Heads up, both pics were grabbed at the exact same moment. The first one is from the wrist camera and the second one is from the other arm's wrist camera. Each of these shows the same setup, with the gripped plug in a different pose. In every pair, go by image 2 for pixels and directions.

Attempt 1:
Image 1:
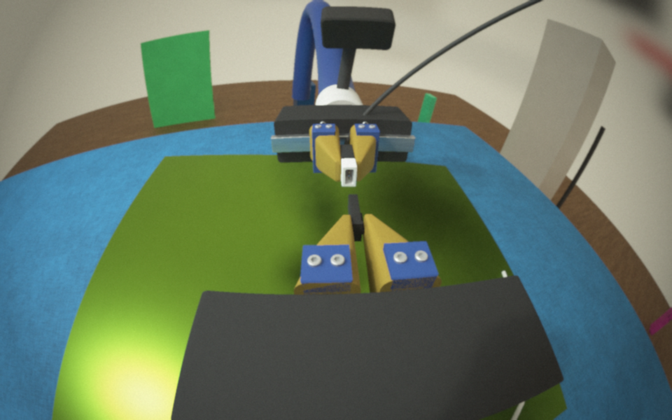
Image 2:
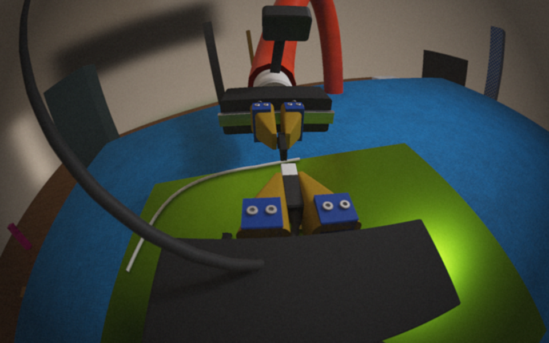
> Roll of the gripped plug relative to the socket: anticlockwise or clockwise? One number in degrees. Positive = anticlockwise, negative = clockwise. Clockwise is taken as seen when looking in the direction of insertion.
0
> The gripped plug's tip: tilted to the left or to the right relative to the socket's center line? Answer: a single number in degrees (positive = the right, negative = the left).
0
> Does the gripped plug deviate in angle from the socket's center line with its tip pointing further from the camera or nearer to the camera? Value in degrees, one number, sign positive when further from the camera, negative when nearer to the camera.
-1
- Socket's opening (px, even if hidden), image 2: (287, 172)
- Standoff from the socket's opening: 22.4 mm

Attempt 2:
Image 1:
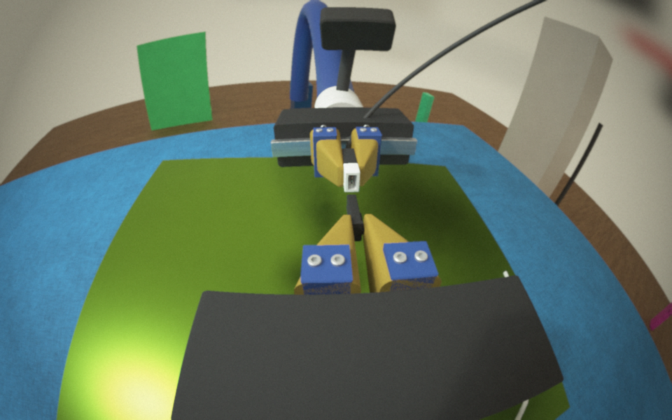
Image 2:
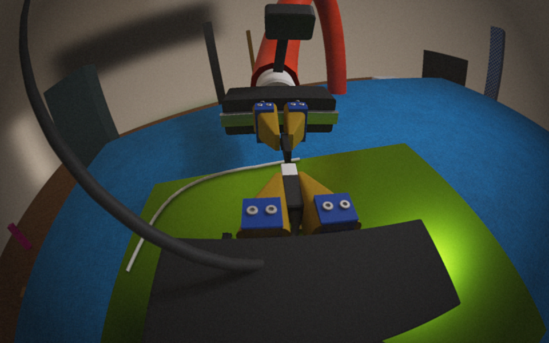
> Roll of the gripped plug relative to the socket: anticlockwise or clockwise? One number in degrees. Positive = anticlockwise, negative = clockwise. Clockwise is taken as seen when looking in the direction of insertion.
0
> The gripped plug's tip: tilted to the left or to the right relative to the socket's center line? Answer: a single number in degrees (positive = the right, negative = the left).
1
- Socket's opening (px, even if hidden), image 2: (287, 172)
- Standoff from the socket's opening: 18.3 mm

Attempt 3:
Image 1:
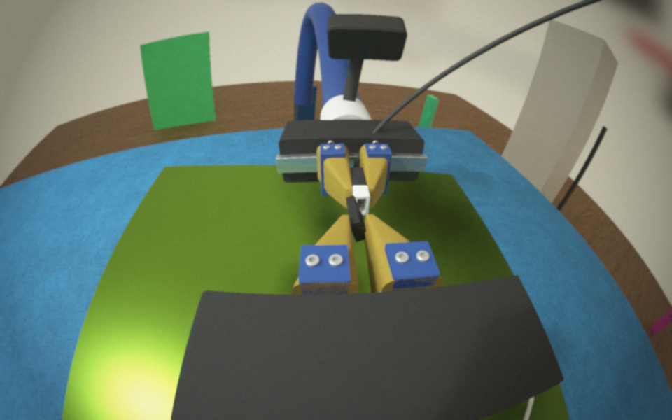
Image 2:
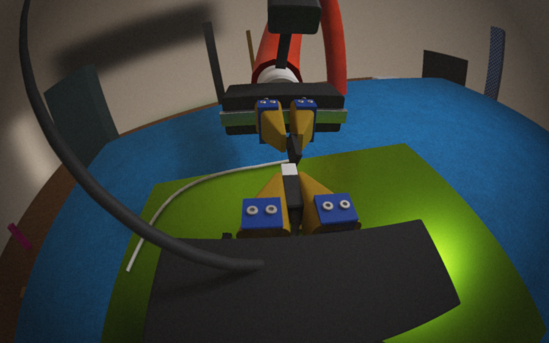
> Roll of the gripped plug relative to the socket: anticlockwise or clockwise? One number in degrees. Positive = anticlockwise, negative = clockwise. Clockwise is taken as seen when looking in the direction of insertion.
19
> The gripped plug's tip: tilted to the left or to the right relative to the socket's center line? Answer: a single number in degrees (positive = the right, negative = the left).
0
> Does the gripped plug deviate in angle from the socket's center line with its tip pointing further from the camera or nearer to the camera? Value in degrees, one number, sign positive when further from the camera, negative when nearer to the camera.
3
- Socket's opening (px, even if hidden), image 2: (287, 172)
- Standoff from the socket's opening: 4.4 mm

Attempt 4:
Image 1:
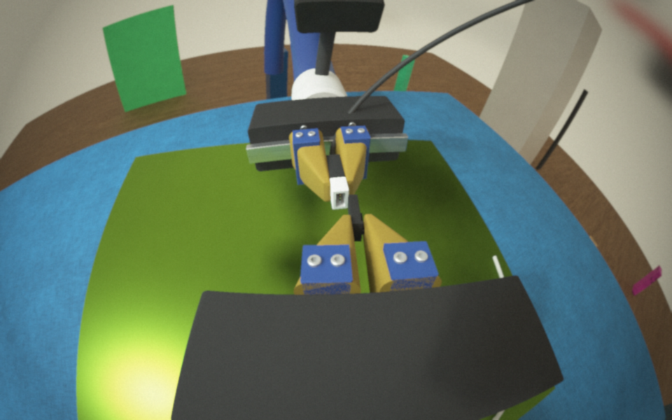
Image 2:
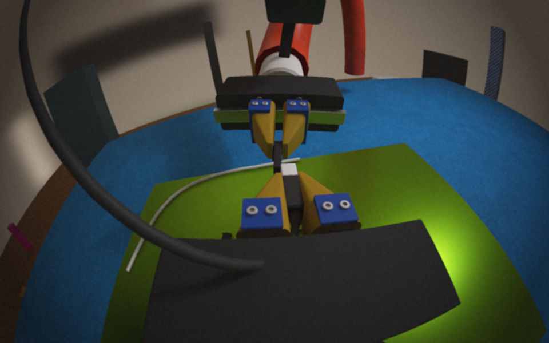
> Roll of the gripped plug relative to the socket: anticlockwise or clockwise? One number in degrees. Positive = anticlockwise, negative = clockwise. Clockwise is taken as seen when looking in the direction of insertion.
0
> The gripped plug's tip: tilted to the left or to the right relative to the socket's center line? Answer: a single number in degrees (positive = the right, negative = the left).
-7
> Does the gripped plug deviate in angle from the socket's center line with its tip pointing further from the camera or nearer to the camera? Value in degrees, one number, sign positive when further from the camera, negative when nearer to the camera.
8
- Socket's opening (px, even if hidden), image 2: (287, 172)
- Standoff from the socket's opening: 1.3 mm

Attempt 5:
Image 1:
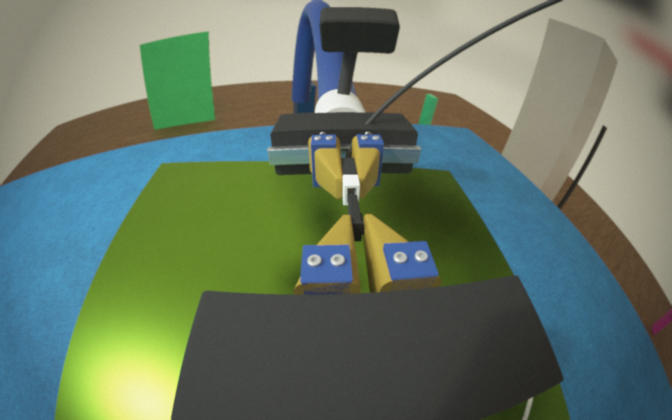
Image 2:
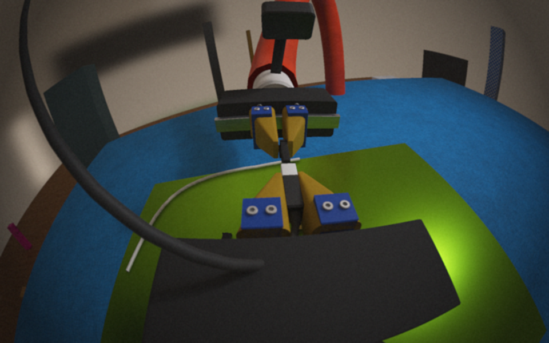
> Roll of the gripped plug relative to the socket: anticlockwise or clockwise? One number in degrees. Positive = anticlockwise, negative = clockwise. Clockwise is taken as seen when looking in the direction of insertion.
0
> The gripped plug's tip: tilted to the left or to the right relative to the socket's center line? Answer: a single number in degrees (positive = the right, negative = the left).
0
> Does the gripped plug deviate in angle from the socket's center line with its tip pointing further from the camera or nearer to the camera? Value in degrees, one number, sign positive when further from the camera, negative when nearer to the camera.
0
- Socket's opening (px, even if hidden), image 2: (287, 172)
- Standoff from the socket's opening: 6.2 mm

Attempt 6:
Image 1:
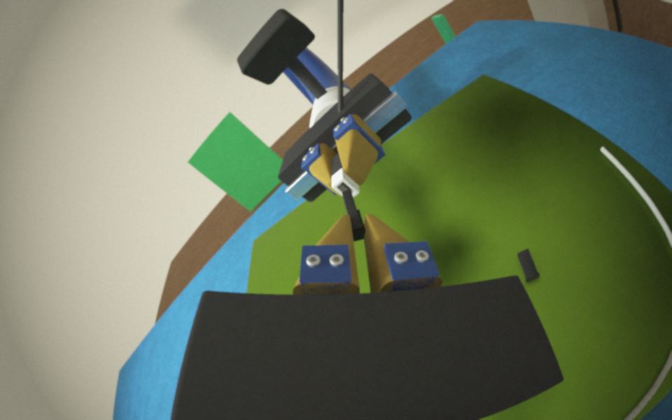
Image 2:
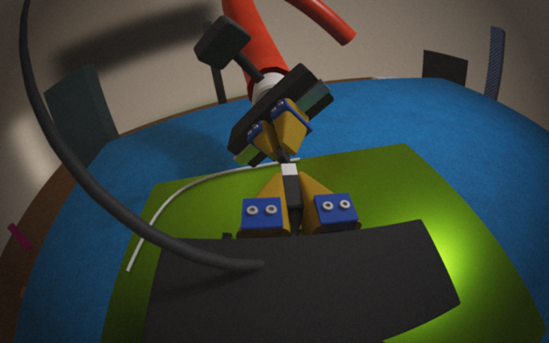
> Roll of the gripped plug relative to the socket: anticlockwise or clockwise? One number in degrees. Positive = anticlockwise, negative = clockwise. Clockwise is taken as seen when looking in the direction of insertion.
-34
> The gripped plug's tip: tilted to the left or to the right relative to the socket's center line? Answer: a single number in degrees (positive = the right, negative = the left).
-1
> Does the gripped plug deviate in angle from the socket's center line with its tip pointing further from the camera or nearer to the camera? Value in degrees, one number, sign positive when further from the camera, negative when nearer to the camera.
-16
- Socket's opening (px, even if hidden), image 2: (287, 172)
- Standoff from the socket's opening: 8.5 mm
